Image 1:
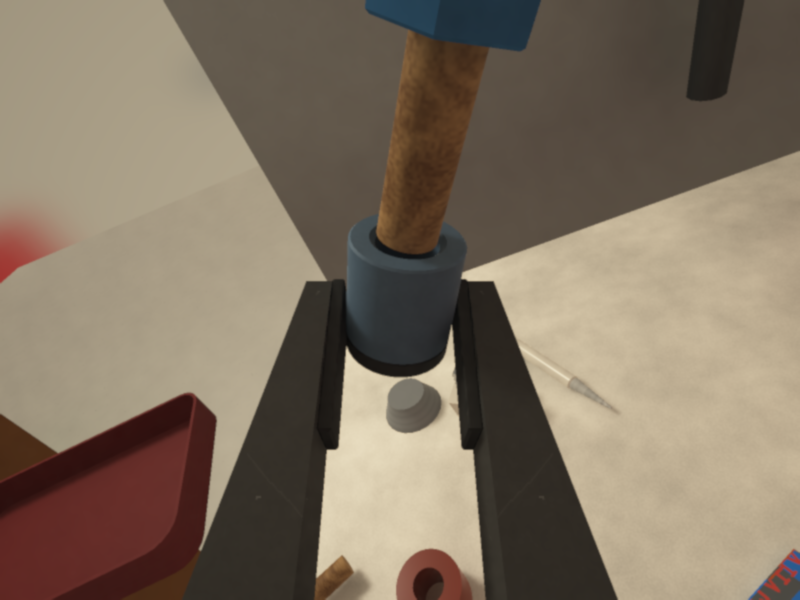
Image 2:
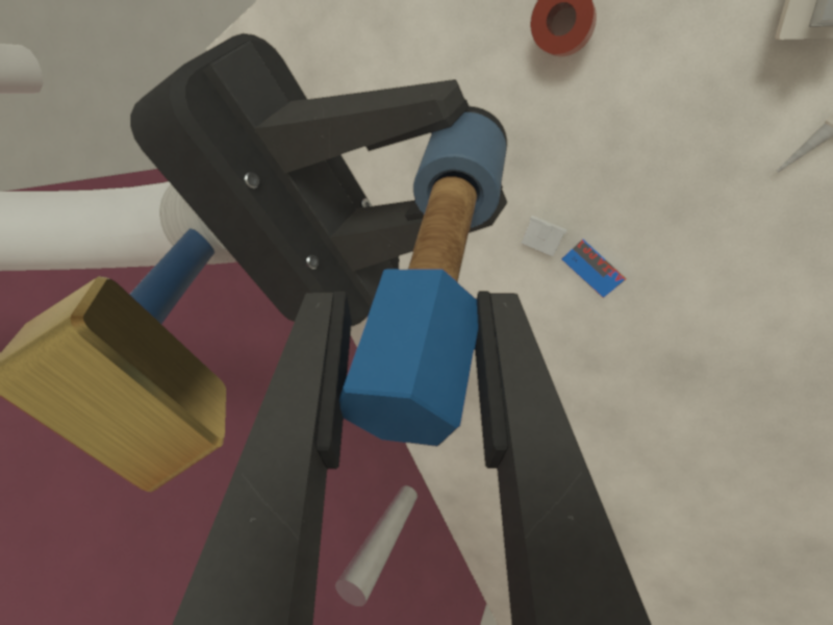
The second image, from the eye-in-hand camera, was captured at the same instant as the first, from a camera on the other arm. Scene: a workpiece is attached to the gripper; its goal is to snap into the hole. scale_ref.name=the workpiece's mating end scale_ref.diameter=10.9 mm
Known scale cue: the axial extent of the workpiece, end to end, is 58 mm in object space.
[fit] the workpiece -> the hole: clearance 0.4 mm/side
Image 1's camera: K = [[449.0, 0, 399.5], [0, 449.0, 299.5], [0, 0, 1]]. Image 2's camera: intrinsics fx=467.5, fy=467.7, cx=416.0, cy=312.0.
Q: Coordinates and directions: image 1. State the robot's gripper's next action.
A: Swing the workpiece's rear end 5° left and 3° away from the camera, pivoting on its tip. Then guide it straight in.
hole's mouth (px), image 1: [408, 238]
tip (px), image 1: [407, 235]
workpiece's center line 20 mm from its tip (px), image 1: [431, 121]
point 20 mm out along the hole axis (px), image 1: [421, 121]
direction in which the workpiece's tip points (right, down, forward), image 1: [-0.17, 0.74, 0.65]
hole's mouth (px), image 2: [455, 195]
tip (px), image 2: [453, 196]
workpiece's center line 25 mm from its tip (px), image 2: [433, 273]
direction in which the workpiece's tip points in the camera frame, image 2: [0.22, -0.80, 0.56]
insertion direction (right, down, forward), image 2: [0.21, -0.74, 0.64]
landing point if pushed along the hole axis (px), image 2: [454, 194]
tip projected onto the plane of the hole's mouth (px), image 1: [406, 238]
